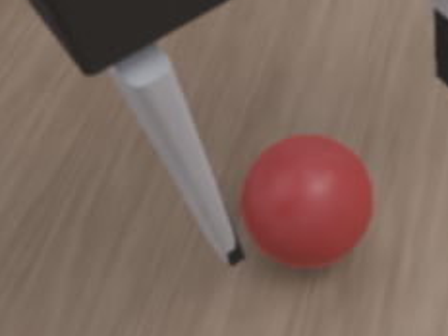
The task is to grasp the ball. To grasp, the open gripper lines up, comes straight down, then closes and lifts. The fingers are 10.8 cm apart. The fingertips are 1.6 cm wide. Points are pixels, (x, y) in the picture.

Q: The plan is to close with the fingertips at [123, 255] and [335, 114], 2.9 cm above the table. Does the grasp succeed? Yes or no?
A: No
